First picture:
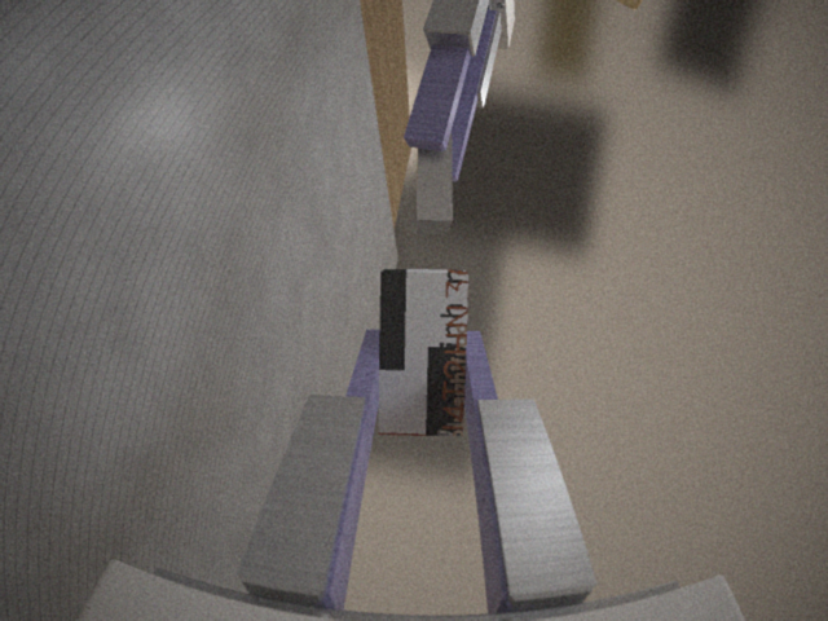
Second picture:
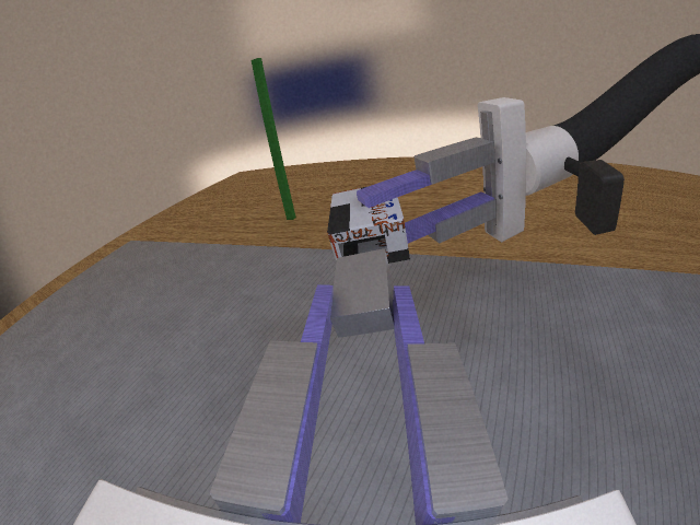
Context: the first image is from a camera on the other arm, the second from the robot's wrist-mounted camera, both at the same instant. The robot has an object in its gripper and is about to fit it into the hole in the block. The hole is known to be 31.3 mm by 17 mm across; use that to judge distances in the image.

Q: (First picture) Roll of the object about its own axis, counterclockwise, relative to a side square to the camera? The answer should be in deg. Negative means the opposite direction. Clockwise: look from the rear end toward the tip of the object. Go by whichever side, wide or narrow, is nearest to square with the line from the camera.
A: 3

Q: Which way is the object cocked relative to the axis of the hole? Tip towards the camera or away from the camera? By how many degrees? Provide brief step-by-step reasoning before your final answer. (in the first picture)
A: Tip at (432, 228)
30 mm back along its center line: (433, 167)
If it were straight, that would be at (433, 166)
The difference has a component of 0.7 px away from the camera
At about 0.72 px/mm, that's 0.7 / 0.72 = 1.0 mm
Its rear end leans asin(1.0 / 30) = 2° that way, so its tip points towards the camera
So: 2° towards

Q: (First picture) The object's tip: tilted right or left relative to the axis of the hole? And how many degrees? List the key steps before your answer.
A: Tip at (432, 228)
30 mm back along its center line: (433, 167)
If it were straight, that would be at (433, 166)
The difference has a component of 0.3 px left
At about 2.12 px/mm, that's 0.3 / 2.12 = 0.1 mm
Its rear end leans asin(0.1 / 30) = 0° that way
So: 0°

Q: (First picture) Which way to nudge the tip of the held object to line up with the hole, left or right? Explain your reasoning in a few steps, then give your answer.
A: Tip at (432, 228), hole at (421, 275)
Gap along the axis ≈ 21.7 mm
Pushed straight in, it lands at (432, 275)
Its miss has a component of 10.2 px right
Scale that way ≈ 2.21 px/mm
Offset = 10.2 / 2.21 = 4.6 mm
So: left

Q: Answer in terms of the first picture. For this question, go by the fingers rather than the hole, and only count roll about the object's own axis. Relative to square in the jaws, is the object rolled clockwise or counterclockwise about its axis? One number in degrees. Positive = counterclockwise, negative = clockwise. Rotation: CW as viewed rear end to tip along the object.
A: 14

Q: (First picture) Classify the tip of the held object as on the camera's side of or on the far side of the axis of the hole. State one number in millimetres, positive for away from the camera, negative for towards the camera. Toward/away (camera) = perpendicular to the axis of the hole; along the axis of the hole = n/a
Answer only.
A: -0.2

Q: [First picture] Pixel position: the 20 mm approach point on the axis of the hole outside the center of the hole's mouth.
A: (422, 231)

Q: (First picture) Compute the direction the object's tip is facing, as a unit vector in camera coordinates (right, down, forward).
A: [-0.02, 1.00, -0.02]

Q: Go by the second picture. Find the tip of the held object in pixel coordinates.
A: (363, 263)

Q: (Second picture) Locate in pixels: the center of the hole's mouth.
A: (363, 249)

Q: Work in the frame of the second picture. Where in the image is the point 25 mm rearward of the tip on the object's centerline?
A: (363, 290)

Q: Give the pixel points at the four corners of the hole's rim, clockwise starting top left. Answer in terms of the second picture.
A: (337, 243), (384, 234), (388, 256), (343, 264)

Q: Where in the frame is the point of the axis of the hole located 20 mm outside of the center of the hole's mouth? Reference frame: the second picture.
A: (364, 267)

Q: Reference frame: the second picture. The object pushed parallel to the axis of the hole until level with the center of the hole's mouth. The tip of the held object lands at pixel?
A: (362, 244)
